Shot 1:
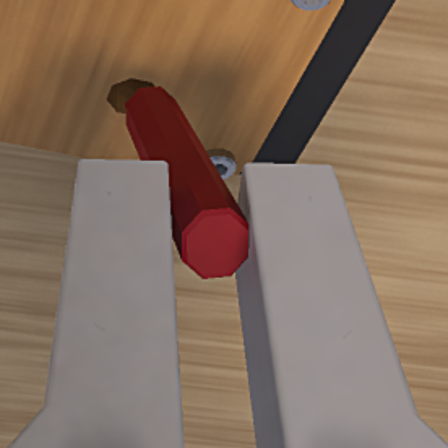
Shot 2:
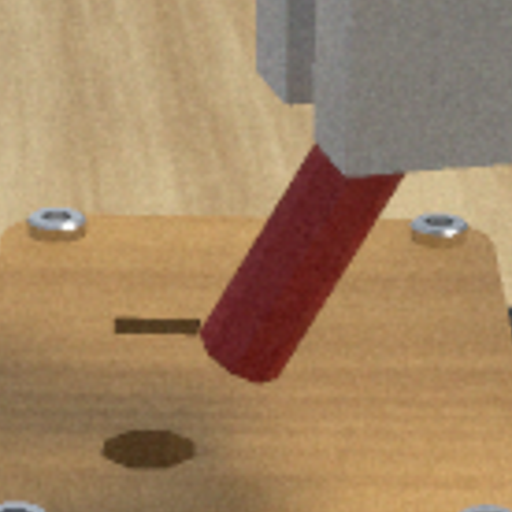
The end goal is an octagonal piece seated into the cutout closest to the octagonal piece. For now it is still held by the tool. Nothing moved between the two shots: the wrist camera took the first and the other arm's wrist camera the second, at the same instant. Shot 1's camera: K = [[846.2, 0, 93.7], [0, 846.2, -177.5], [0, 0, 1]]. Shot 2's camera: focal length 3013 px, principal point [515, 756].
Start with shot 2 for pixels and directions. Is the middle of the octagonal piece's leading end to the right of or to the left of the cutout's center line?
Right

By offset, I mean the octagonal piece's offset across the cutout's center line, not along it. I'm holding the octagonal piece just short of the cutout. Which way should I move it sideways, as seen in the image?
Left.

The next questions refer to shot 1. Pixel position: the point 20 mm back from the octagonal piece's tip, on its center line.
[184, 180]

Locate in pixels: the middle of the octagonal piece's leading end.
[150, 110]

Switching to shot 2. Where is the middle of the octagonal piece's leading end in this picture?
[235, 359]

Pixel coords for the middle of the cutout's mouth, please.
[149, 449]

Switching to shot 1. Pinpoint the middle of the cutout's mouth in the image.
[134, 97]

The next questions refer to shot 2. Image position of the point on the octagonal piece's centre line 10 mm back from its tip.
[294, 264]

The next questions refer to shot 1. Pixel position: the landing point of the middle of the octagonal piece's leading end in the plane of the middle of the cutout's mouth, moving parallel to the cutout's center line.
[148, 64]

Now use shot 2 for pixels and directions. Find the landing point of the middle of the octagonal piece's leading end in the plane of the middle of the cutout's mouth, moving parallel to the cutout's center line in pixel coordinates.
[236, 449]

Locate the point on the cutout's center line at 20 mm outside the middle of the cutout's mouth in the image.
[145, 227]

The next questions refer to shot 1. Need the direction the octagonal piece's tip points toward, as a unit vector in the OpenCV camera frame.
[-0.13, -0.06, 0.99]

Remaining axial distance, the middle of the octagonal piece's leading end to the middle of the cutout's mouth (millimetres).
8 mm

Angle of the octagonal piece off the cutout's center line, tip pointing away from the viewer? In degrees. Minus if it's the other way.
28

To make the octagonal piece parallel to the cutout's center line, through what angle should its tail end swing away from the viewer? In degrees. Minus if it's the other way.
28
